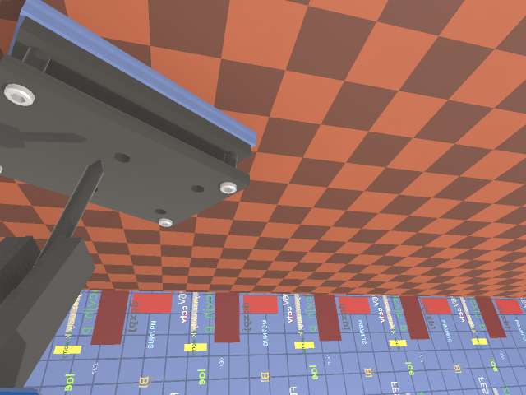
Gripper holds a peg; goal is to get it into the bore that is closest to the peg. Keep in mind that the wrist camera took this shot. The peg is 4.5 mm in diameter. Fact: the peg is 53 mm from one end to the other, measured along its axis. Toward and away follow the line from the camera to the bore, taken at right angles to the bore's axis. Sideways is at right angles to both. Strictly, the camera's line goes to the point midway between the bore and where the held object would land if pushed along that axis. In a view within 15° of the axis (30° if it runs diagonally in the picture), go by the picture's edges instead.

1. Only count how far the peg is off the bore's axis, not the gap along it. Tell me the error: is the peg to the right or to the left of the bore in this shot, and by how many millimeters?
To the left, 5.6 millimeters
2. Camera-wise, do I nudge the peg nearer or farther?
farther
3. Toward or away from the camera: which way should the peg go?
Away from the camera
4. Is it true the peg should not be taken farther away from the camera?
No
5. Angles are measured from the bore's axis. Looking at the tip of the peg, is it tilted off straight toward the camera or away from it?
Toward
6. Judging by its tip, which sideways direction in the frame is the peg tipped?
Right
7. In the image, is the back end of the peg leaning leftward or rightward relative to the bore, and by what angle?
Leftward, 9°
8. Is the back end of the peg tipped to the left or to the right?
left
